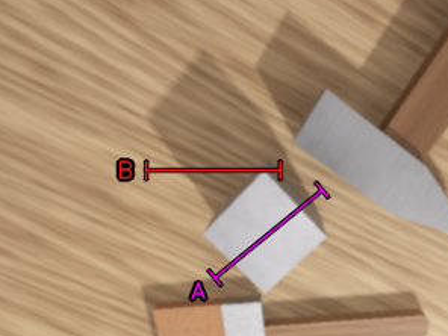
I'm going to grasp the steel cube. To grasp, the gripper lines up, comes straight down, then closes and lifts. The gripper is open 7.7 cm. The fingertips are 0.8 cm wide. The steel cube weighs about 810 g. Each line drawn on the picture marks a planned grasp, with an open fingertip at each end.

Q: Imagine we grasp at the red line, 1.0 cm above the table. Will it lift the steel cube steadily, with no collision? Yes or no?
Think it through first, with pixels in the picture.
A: Open fingertips: [146, 170] and [280, 170]
Way in: a finger hits the steel cube at [280, 189].
Answer: No
